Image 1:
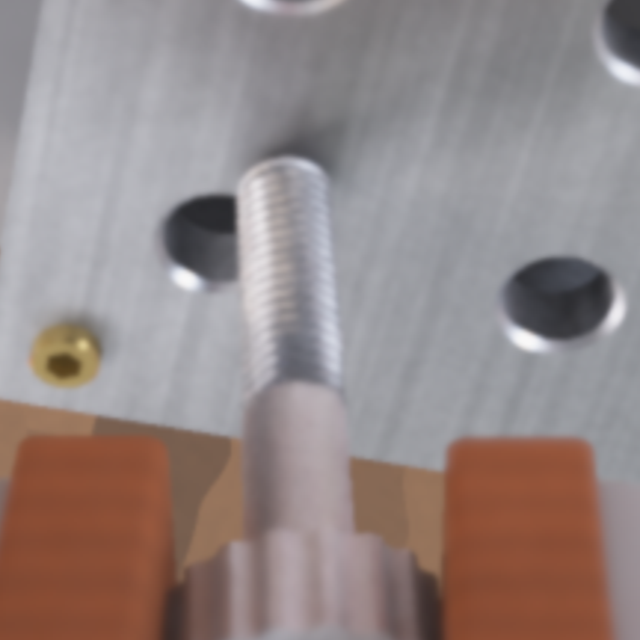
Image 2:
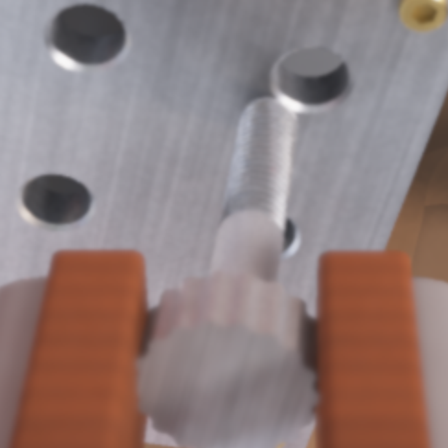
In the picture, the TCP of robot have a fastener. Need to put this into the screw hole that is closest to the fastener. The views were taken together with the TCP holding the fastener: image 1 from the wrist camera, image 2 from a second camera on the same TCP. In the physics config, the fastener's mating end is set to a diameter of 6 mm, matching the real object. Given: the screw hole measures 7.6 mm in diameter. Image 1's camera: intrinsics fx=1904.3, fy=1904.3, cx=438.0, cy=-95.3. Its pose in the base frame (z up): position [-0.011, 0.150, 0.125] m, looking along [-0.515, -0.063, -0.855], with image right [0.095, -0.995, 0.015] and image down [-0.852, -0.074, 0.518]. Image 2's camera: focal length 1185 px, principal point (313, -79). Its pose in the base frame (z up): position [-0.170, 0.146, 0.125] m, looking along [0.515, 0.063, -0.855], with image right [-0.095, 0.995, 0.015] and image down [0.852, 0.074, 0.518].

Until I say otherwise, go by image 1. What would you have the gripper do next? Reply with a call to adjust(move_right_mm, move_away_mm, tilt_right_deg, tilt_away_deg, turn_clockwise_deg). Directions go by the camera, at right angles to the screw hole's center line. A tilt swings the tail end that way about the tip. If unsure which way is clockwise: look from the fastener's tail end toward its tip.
adjust(-3.7, 5.4, -5, -5, 0)
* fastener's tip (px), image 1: (284, 190)
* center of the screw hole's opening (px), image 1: (220, 244)
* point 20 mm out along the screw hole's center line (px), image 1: (190, 485)
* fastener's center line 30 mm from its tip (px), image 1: (301, 612)
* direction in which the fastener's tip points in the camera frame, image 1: [-0.09, -0.59, 0.80]
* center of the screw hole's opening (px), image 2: (312, 80)
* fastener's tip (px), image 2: (269, 120)
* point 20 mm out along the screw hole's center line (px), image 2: (315, 225)
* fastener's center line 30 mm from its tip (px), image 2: (233, 339)
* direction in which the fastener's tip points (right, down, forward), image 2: [0.06, -0.44, 0.90]
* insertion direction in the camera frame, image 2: [-0.02, -0.52, 0.86]
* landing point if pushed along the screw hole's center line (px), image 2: (269, 117)
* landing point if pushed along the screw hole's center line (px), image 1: (285, 185)
